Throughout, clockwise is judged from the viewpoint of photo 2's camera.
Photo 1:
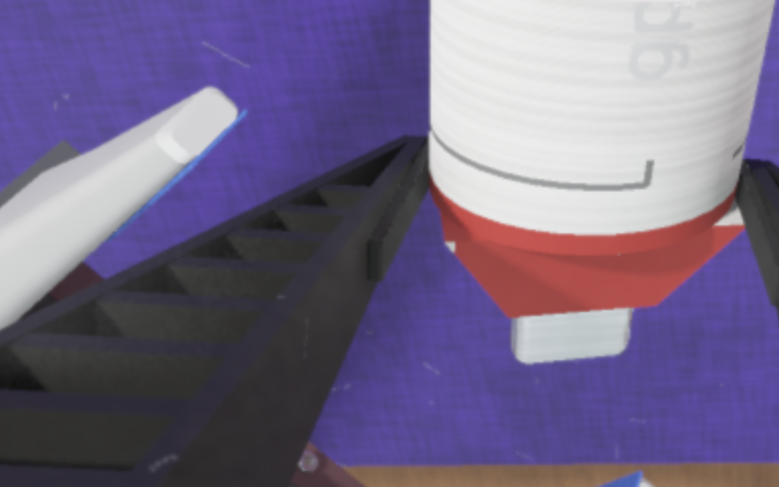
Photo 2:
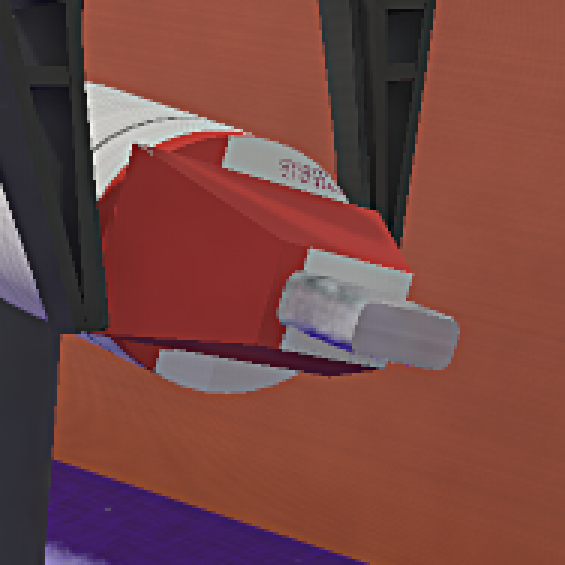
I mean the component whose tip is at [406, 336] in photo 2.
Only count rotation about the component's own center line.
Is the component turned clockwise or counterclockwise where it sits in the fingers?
Clockwise
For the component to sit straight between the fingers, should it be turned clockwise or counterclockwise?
Counterclockwise
